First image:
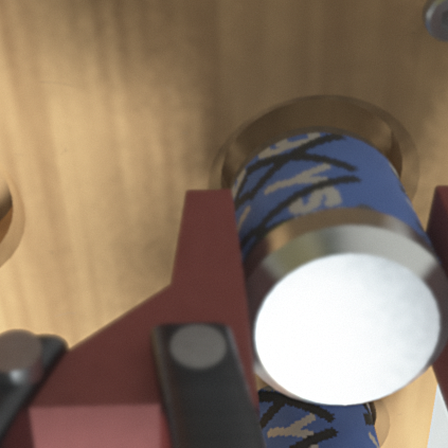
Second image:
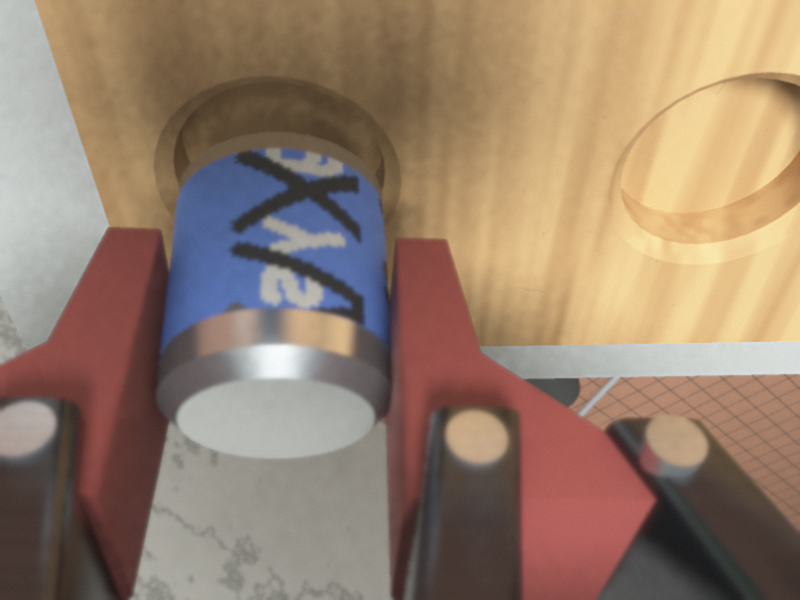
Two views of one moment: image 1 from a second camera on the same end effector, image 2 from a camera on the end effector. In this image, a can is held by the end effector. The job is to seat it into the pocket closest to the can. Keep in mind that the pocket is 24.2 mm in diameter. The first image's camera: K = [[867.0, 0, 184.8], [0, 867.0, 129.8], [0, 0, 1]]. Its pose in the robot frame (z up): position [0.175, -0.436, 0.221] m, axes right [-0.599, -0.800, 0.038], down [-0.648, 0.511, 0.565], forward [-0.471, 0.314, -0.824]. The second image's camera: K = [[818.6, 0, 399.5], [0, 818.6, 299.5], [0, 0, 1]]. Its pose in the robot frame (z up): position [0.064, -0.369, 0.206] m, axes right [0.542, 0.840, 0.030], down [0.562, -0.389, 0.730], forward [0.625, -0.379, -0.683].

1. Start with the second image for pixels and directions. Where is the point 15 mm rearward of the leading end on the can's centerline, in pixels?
(279, 302)

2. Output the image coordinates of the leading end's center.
(282, 189)

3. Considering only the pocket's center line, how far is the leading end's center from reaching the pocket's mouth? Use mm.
1.9 mm

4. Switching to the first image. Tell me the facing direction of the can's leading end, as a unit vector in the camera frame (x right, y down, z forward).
[0.01, -0.40, 0.91]

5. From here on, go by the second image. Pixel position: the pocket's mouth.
(279, 183)

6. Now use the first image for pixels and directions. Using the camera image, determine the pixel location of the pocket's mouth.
(313, 184)

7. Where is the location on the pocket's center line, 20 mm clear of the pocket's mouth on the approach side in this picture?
(342, 294)

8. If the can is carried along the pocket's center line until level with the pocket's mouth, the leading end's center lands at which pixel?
(309, 189)

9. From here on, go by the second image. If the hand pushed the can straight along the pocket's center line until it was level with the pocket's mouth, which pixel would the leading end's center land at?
(283, 178)

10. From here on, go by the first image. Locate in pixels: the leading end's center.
(311, 198)

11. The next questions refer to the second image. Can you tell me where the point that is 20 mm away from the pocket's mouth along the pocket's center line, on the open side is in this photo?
(264, 313)

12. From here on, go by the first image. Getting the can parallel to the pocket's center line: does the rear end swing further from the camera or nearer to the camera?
Further

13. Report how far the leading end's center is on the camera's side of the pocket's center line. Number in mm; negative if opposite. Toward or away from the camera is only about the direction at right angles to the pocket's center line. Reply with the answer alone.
-0.6

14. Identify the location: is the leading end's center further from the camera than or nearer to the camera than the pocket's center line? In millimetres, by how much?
Further, 0.6 mm

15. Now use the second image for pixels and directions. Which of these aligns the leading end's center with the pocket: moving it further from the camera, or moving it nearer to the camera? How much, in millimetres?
Further, 0.8 mm

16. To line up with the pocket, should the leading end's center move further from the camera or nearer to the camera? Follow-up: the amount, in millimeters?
Further, 0.8 mm
